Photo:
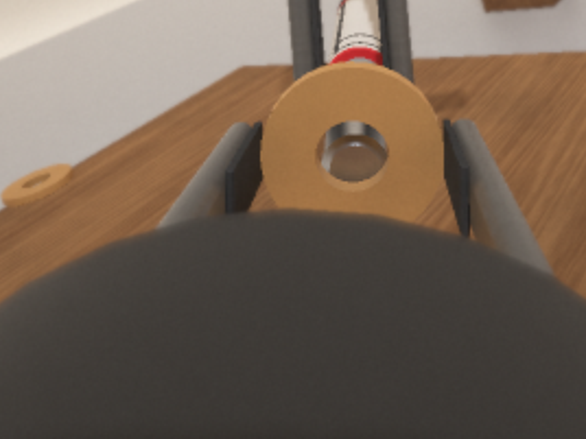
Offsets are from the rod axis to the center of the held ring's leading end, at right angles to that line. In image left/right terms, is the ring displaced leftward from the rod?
Yes
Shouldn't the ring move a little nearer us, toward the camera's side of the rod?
No
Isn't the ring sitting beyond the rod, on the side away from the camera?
No
